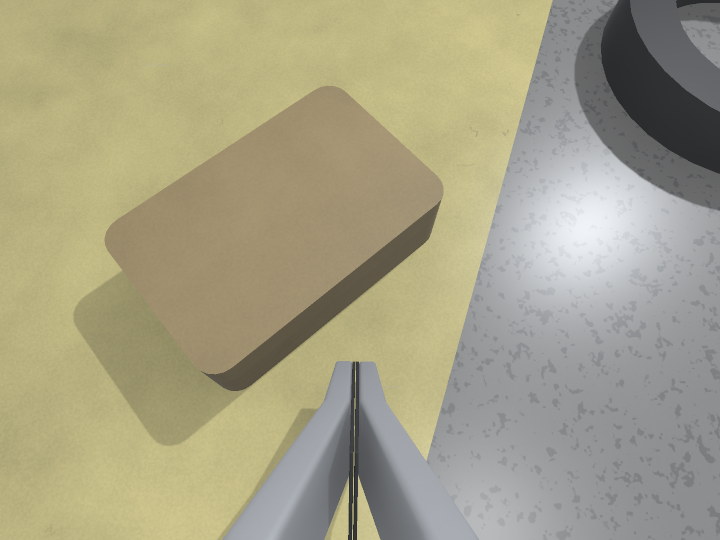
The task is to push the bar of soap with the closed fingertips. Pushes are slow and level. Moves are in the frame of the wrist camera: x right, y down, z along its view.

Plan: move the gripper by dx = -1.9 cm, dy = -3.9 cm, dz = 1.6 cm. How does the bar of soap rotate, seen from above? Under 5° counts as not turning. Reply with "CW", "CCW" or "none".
none
